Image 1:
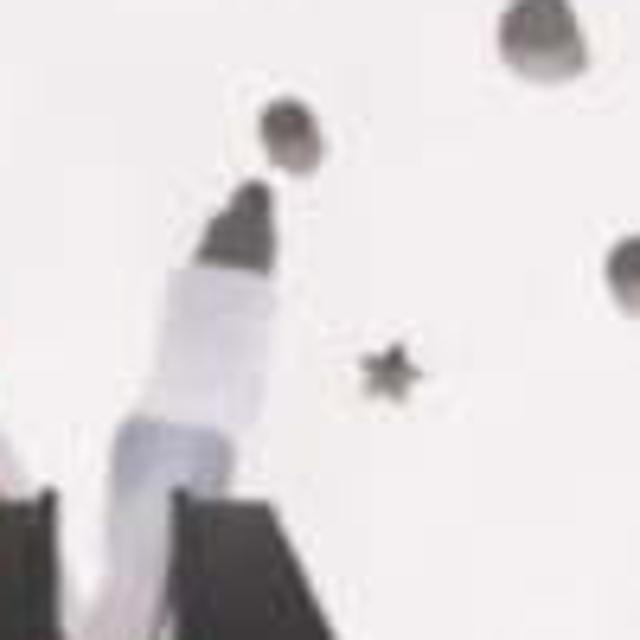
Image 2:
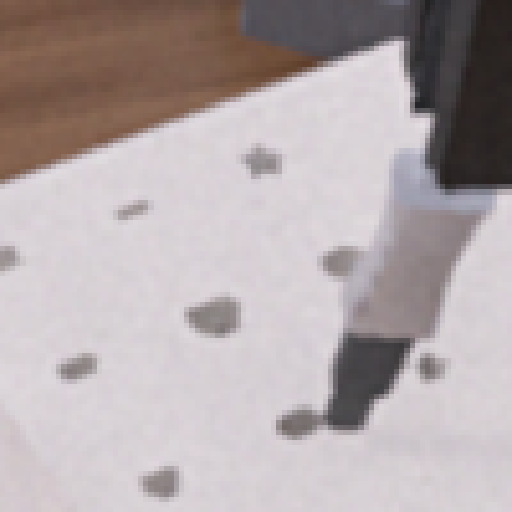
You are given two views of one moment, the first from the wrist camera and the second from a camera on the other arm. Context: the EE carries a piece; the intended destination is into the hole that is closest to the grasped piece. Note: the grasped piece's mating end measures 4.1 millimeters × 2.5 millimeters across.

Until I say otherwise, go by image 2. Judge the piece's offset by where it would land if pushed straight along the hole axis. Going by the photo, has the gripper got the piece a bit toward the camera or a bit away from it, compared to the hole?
A bit toward the camera, 0.9 mm.
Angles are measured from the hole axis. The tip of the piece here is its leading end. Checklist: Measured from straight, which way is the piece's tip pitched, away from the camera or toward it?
The tip is pitched 6.4° away from the camera.
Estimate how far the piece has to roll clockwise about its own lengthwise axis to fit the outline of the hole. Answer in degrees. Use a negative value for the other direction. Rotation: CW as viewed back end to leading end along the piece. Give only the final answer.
-29.0
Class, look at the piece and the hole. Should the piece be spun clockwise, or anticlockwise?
anticlockwise
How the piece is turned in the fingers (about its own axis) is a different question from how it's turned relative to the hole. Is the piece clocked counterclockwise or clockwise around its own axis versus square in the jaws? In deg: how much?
Clockwise, 5.9 deg
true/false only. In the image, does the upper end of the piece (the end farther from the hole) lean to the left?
false
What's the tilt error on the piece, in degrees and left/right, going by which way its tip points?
5.5° left
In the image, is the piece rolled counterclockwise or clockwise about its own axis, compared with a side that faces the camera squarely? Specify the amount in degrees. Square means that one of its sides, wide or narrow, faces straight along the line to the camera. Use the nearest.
Hard to tell from this view: somewhere between 9.0 deg counterclockwise and 45.0 deg counterclockwise. I'd look again from closer, or from another side.
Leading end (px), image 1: (251, 213)
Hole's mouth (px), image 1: (291, 138)
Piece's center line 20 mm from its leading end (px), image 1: (208, 363)
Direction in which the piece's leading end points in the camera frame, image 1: [0.14, -0.47, 0.87]
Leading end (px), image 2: (343, 420)
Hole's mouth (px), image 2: (299, 422)
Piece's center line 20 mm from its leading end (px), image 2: (396, 295)
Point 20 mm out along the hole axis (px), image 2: (331, 274)
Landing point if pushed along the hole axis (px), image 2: (339, 439)
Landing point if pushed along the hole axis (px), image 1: (250, 197)
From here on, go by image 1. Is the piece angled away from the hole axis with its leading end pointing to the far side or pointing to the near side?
Near side
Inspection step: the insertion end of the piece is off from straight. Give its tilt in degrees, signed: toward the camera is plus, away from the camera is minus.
2.0°
